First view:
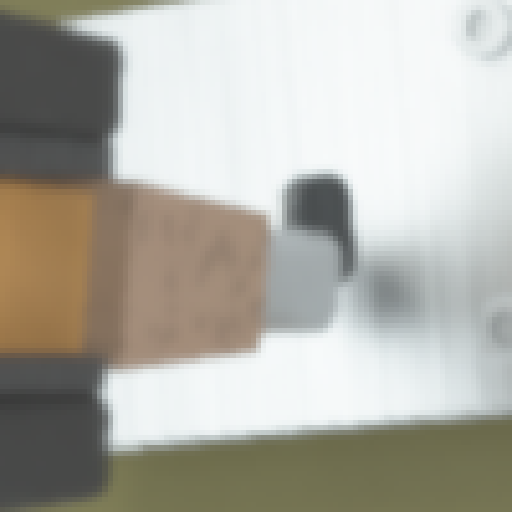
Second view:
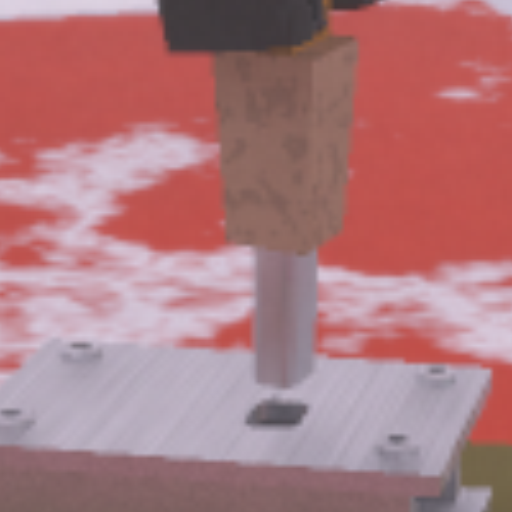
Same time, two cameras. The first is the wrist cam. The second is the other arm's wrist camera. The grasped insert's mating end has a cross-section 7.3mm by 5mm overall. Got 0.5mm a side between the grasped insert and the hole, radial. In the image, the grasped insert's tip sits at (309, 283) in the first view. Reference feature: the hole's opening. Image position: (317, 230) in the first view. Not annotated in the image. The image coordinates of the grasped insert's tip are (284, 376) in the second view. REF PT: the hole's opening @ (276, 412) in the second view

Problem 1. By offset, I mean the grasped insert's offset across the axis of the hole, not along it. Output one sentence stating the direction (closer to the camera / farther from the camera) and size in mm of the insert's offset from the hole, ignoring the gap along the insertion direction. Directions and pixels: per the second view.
The insert is 5 mm closer to the camera.
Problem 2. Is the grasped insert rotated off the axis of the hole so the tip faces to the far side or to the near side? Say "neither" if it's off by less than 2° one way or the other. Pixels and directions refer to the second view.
neither
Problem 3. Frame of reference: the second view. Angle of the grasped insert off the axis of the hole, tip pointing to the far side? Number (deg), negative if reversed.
1
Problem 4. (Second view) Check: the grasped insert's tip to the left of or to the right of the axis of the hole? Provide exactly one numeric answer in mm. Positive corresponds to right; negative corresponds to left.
1
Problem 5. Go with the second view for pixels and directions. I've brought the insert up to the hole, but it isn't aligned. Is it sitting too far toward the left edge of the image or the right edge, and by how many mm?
The right edge, 1 mm
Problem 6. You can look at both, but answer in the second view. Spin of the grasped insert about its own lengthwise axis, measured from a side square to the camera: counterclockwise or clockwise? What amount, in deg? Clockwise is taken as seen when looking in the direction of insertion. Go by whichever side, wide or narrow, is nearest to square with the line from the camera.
Can't tell exactly from this view: probably between 32° clockwise and 2° counterclockwise. I'd look again from closer, or from another side.
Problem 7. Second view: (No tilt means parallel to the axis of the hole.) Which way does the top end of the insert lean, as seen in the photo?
Right
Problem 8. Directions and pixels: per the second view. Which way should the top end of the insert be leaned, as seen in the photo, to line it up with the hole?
Left
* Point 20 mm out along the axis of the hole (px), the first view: (176, 216)
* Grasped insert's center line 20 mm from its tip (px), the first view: (174, 276)
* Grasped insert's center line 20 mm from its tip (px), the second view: (285, 192)
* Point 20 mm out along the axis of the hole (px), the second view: (270, 234)
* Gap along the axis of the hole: 6 mm
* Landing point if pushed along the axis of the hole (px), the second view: (286, 428)
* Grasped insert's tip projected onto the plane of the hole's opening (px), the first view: (348, 286)
